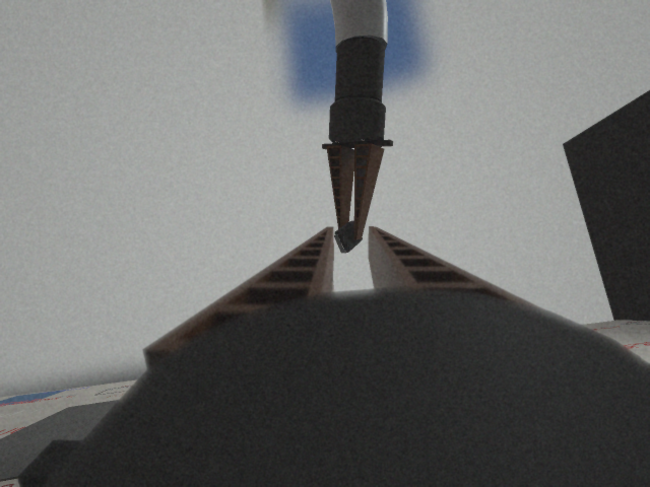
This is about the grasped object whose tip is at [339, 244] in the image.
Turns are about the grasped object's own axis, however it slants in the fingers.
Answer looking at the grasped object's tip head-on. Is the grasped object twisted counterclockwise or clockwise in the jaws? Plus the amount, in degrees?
counterclockwise, 20°
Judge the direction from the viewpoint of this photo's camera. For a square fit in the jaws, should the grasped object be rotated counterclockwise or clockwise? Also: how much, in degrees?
clockwise, 20°
